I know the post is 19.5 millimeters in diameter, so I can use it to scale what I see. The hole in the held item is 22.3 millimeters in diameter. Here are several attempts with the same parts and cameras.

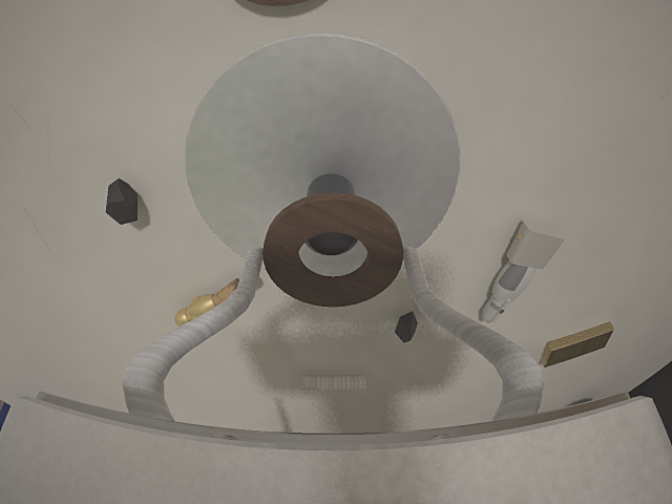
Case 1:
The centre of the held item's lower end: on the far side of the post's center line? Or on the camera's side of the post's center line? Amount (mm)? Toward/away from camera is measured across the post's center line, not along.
Far side, 0.7 mm

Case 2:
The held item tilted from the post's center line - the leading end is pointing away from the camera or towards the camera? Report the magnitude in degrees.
0 degrees

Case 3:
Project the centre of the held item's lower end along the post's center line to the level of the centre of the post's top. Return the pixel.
[333, 239]

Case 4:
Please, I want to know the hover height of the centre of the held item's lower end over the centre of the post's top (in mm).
6.5 mm

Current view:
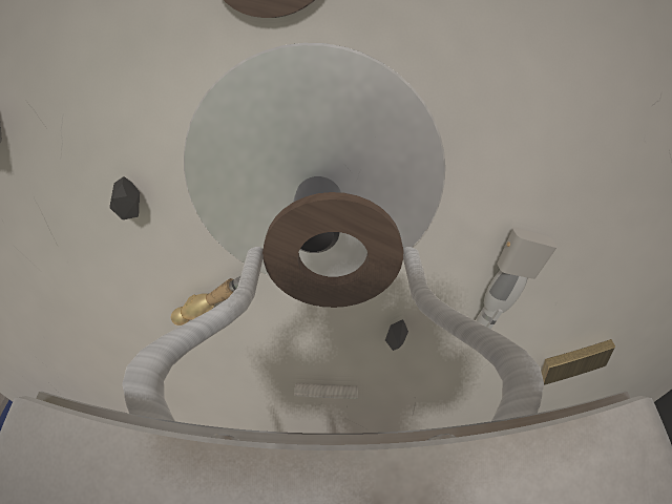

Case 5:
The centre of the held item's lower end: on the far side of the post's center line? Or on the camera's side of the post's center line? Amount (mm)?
Camera's side, 1.5 mm

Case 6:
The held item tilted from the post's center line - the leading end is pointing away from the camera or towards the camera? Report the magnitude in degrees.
Towards, 3 degrees

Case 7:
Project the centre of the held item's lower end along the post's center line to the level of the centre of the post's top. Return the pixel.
[334, 233]

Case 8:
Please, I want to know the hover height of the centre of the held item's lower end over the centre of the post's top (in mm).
10.7 mm

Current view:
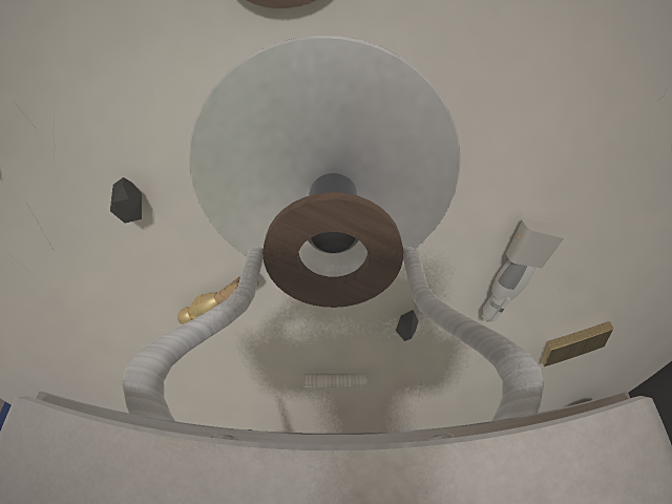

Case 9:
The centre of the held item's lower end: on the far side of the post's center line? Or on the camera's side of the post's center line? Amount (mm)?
0.0 mm

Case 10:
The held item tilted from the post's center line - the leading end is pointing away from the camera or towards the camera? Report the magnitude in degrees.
0 degrees

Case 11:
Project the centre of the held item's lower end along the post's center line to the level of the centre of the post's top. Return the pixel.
[333, 235]

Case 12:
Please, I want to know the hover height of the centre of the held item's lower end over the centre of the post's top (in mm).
8.7 mm

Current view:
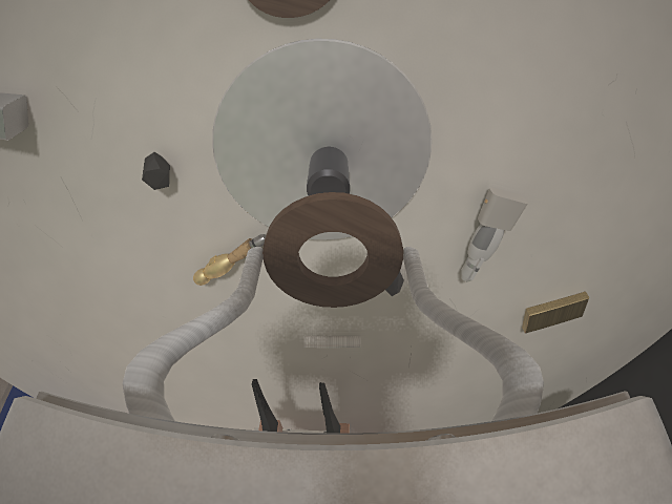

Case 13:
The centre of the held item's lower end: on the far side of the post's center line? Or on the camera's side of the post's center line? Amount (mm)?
Camera's side, 4.3 mm

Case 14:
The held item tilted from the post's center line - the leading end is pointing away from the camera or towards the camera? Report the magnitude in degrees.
0 degrees

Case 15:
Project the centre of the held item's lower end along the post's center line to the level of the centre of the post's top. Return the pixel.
[333, 182]

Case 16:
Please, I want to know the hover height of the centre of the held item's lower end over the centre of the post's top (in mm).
46.9 mm

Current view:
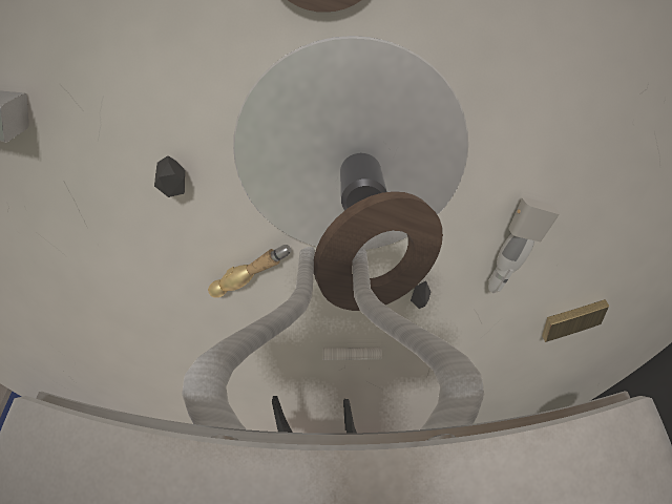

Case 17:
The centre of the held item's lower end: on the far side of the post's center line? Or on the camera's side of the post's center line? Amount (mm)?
Camera's side, 1.6 mm

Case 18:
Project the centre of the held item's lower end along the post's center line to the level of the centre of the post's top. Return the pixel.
[369, 198]

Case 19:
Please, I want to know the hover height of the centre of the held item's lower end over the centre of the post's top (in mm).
34.0 mm
